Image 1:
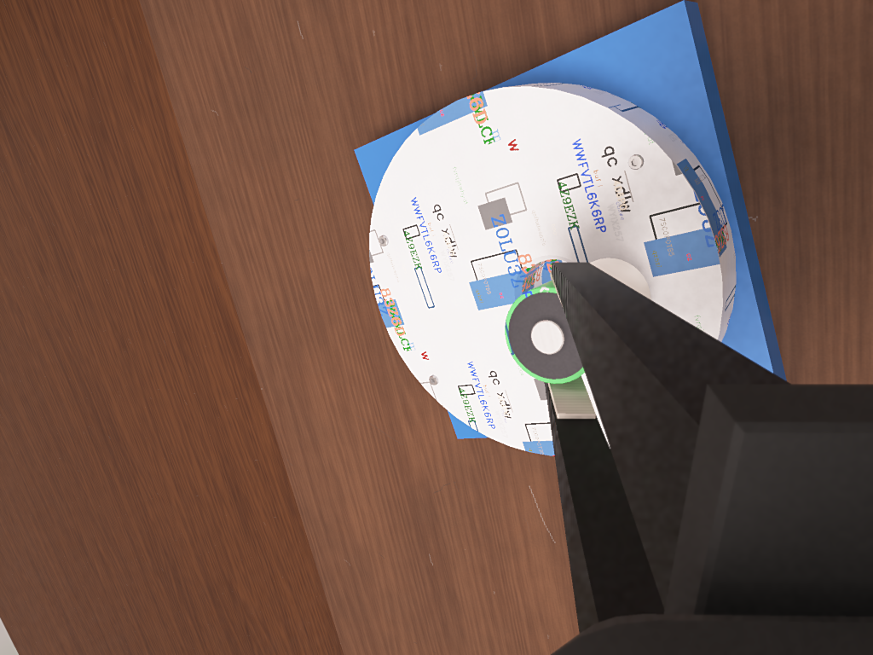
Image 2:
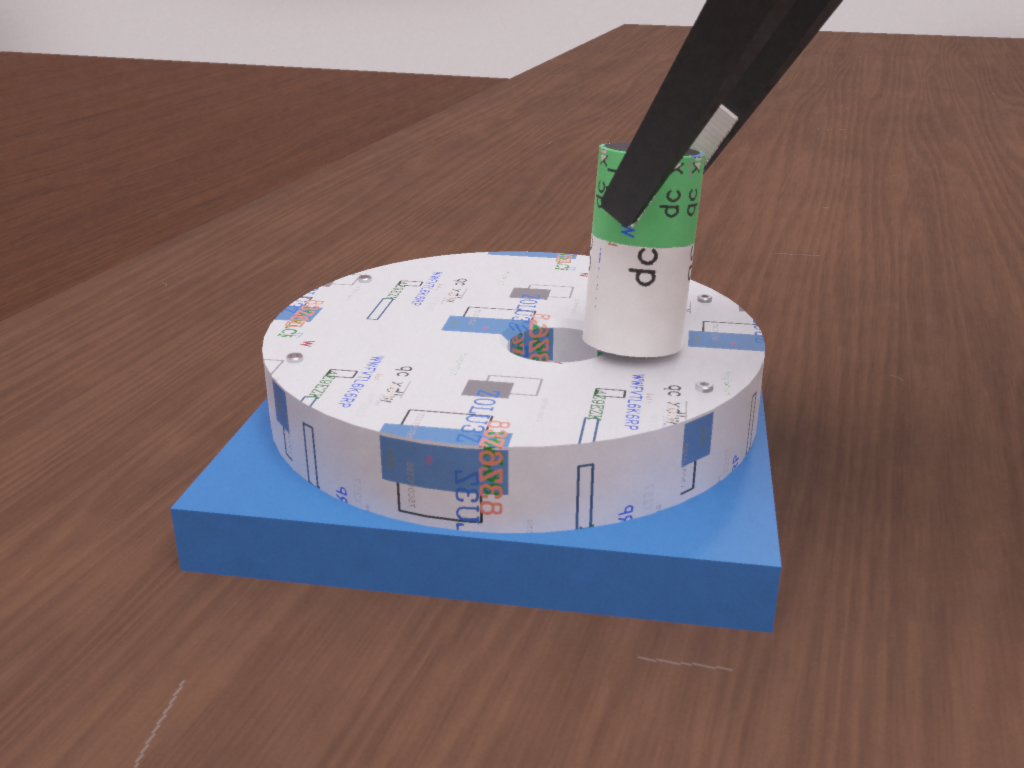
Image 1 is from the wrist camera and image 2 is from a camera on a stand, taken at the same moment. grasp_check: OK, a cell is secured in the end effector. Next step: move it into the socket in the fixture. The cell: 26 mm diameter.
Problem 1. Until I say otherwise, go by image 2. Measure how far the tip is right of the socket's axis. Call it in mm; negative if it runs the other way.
19.9
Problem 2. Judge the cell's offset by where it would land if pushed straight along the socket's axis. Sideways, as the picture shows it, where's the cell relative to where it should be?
Too far right
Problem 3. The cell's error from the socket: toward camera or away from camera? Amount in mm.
Toward camera, 4.5 mm.
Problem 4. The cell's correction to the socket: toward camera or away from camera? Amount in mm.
Away from camera, 4.5 mm.
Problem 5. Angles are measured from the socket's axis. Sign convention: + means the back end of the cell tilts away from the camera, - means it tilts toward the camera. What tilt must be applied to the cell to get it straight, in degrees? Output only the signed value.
-6
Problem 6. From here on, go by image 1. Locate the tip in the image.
(610, 297)
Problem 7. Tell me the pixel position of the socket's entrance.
(554, 298)
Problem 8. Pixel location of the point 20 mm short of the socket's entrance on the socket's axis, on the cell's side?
(529, 318)
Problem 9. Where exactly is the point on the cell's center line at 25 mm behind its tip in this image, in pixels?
(582, 314)
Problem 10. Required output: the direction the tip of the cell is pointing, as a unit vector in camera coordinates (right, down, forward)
[0.54, -0.24, 0.81]
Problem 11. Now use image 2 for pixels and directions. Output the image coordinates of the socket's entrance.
(556, 339)
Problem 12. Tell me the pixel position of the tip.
(631, 342)
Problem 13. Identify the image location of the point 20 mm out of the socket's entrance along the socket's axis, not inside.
(558, 268)
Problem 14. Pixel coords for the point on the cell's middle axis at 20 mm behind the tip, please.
(639, 268)
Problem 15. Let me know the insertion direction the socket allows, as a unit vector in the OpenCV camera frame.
[0.00, 0.90, 0.43]
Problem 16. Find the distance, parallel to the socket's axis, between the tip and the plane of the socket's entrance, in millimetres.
1.6 mm
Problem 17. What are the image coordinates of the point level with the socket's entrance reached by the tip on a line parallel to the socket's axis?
(631, 348)
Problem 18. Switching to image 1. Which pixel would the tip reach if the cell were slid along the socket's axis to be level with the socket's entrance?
(611, 296)
